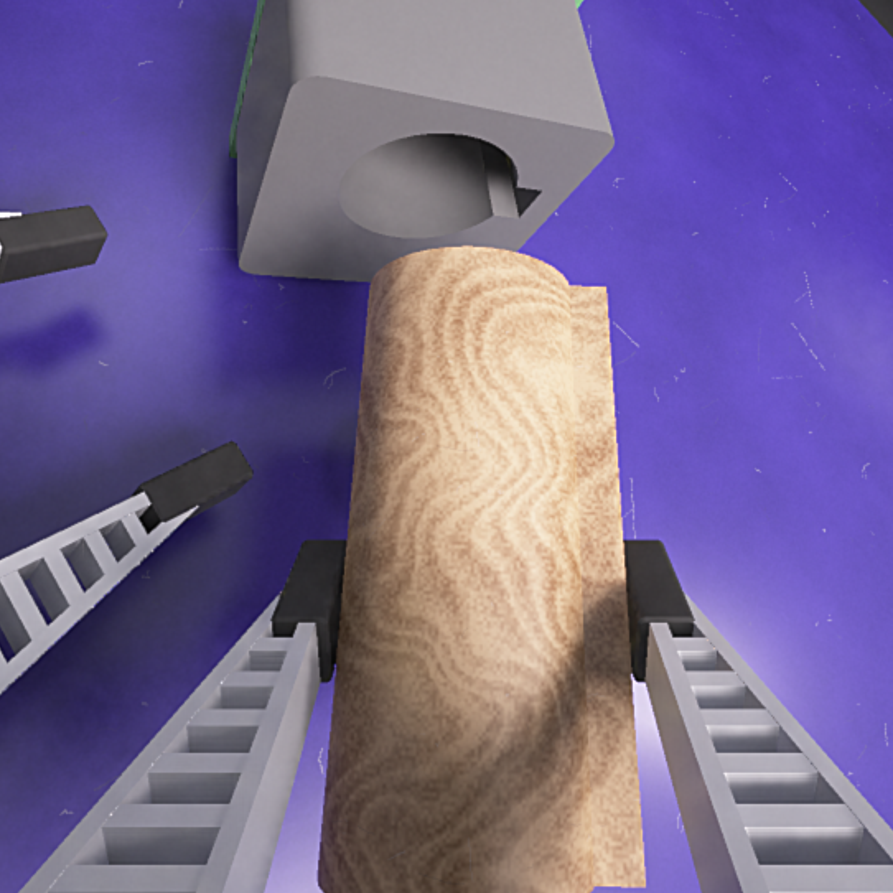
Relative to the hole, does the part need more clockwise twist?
Yes.
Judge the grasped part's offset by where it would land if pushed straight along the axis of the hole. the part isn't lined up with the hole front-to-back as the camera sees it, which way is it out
forward, toward the camera
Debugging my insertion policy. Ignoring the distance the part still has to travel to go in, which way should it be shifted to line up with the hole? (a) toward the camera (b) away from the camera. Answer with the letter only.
b
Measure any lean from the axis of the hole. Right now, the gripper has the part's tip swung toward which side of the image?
Right
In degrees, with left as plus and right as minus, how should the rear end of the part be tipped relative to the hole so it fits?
-10°
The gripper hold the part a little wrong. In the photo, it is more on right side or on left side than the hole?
Right side
